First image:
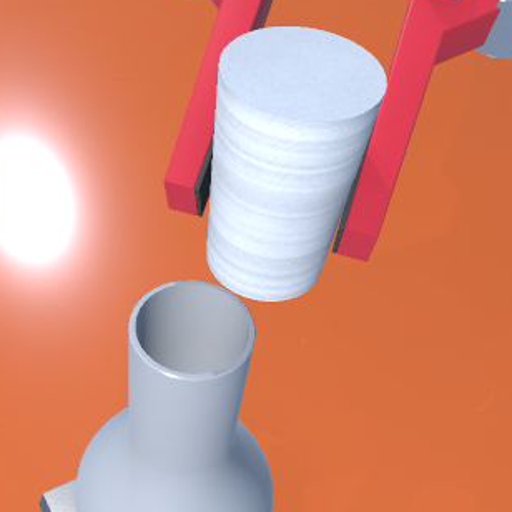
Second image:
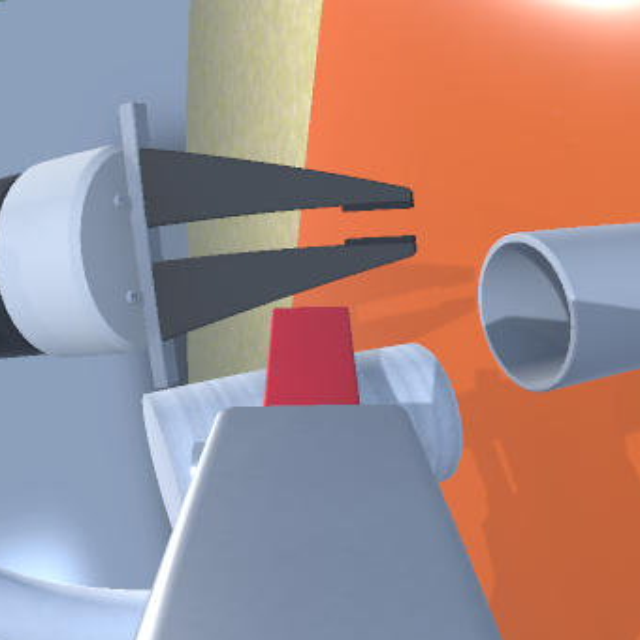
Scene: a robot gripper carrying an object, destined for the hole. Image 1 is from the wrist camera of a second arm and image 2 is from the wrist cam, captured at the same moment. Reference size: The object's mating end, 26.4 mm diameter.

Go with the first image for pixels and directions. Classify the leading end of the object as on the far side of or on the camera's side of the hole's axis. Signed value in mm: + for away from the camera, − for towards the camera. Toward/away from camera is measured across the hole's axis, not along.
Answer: 3.4
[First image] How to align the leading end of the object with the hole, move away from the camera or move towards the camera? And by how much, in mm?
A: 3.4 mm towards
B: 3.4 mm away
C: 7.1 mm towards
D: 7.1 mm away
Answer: A
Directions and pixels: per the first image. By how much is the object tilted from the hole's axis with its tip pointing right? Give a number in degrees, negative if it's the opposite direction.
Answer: 0.0
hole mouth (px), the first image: x=192, y=326
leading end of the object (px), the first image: x=264, y=257
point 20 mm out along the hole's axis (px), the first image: x=198, y=269
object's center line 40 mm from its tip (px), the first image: x=296, y=98
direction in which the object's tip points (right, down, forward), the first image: [-0.05, 0.65, 0.76]
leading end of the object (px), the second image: x=423, y=412
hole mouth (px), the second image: x=522, y=313
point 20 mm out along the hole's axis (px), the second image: x=430, y=331
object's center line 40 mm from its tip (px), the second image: x=199, y=472
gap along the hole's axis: 23.3 mm
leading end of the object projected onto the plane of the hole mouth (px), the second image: x=530, y=386
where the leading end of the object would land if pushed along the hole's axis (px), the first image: x=250, y=324
